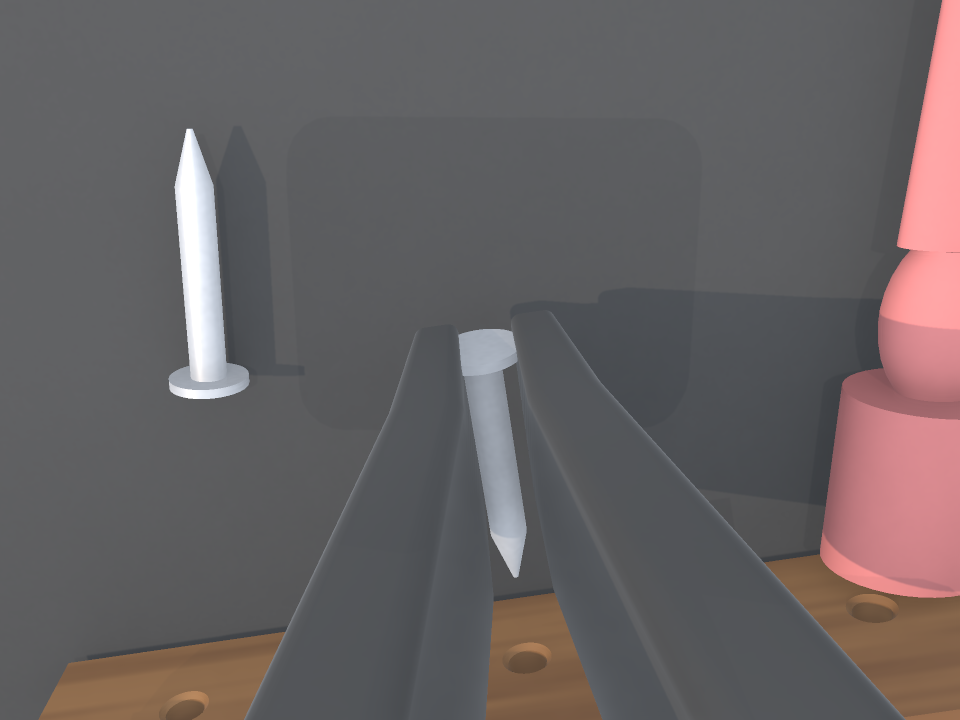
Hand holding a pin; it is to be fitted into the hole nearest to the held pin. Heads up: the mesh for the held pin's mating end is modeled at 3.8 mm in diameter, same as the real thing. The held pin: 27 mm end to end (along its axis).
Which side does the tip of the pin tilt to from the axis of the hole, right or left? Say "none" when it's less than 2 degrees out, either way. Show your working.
Tip at (515,575)
20 mm back along its center line: (489,411)
If it were straight, that would be at (490,404)
The difference has a component of 1.8 px left
At about 10.05 px/mm, that's 1.8 / 10.05 = 0.2 mm
Its back end leans asin(0.2 / 20) = 1° that way, so its tip points right
=> none
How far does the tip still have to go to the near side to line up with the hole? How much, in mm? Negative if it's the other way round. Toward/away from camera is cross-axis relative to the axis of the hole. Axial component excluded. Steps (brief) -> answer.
Tip at (515,575), hole at (526,657)
Gap along the axis ≈ 10.0 mm
Pushed straight in, it lands at (527,654)
Its miss has a component of 3.4 px to the far side
Scale that way ≈ 5.6 px/mm
Offset = 3.4 / 5.6 = 0.6 mm
=> 0.6
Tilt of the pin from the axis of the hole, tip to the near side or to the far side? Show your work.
Tip at (515,575)
20 mm back along its center line: (489,411)
If it were straight, that would be at (490,404)
The difference has a component of 6.4 px to the near side
At about 3.89 px/mm, that's 6.4 / 3.89 = 1.6 mm
Its back end leans asin(1.6 / 20) = 5° that way, so its tip points to the far side
=> far side
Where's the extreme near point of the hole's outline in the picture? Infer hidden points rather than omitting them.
(528,669)
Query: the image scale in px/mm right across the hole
9.2
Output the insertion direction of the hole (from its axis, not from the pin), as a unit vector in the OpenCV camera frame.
[0.14, 0.93, 0.33]
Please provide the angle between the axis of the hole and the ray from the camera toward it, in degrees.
54 degrees
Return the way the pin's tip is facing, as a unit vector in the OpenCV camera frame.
[0.15, 0.90, 0.41]
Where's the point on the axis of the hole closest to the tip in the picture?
(515,579)
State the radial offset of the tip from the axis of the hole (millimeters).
0.6 mm
